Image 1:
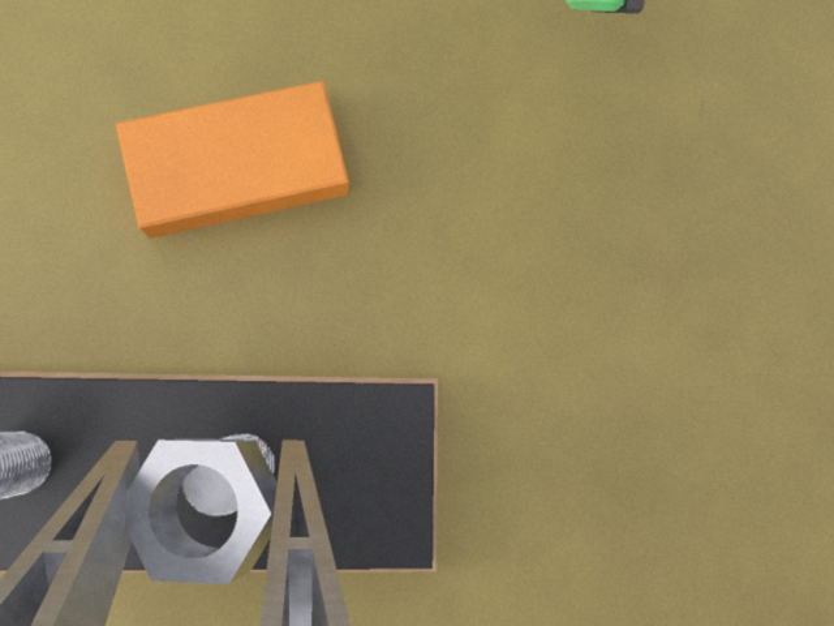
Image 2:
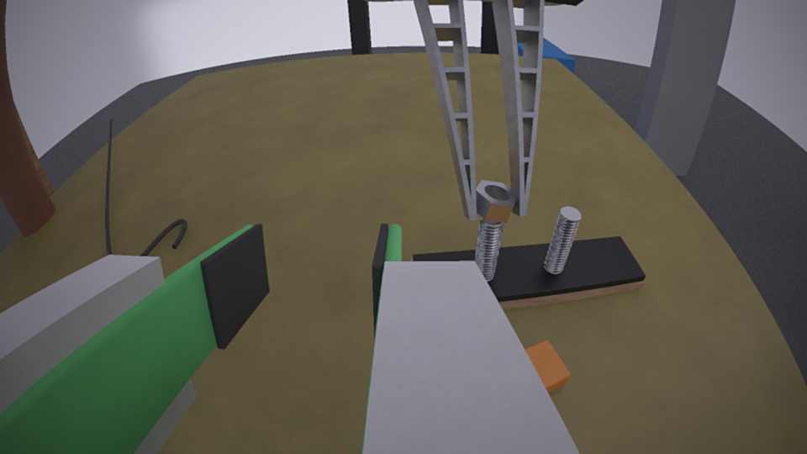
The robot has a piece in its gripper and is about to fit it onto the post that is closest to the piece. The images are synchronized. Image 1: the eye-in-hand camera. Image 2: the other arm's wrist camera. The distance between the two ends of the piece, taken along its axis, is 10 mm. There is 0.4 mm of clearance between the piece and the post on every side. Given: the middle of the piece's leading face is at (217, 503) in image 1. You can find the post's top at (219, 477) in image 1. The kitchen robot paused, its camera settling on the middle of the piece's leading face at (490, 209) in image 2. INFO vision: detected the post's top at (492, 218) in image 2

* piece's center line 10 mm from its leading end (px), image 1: (193, 511)
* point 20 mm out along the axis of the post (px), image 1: (200, 487)
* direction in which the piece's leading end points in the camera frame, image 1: [0.11, 0.11, 0.99]
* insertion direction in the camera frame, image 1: [-0.10, 0.12, 0.99]
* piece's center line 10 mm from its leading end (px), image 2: (497, 192)
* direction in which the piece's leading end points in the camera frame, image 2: [-0.17, 0.76, 0.62]
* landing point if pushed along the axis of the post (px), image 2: (490, 213)
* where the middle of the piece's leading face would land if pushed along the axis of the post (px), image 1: (219, 502)
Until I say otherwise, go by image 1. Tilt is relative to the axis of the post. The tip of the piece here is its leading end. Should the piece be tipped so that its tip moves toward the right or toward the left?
Its tip should move toward the left.
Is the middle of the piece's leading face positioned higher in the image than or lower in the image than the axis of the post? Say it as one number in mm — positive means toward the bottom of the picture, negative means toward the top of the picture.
4
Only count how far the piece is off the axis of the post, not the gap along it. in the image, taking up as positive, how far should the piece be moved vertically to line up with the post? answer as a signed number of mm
+4 mm
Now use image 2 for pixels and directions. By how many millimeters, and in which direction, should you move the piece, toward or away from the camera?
4 mm toward the camera
